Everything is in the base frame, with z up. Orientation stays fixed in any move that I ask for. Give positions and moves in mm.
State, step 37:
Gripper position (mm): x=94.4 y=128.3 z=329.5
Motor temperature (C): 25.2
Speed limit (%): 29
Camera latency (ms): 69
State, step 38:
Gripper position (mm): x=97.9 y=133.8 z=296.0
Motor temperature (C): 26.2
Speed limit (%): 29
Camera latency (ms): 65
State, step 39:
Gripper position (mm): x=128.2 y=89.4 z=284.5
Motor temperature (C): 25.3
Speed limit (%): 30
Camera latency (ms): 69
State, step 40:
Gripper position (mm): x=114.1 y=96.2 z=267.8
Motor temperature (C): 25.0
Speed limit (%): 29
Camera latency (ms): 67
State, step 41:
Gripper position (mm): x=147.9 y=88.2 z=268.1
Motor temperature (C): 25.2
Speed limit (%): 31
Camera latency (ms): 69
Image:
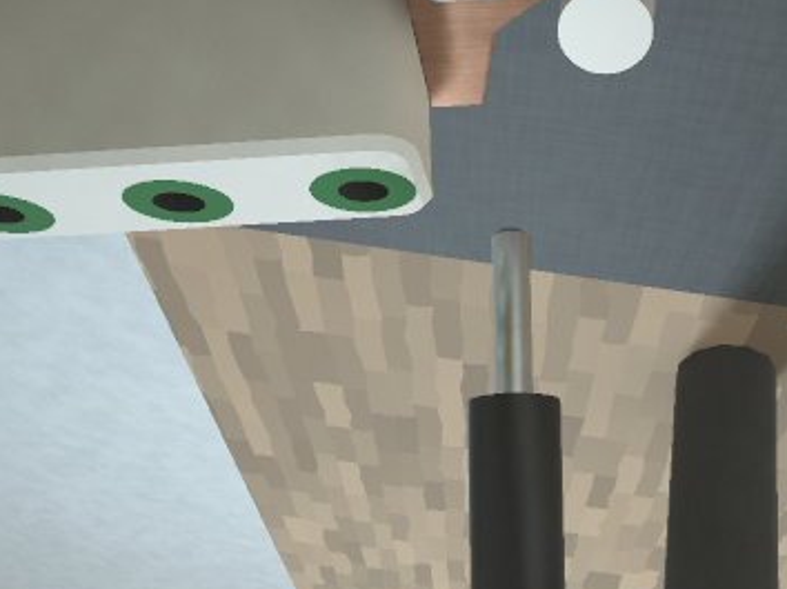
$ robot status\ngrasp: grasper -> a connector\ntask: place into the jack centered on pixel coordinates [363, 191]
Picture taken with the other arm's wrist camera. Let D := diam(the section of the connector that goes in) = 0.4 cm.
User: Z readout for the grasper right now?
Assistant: 268.1 mm
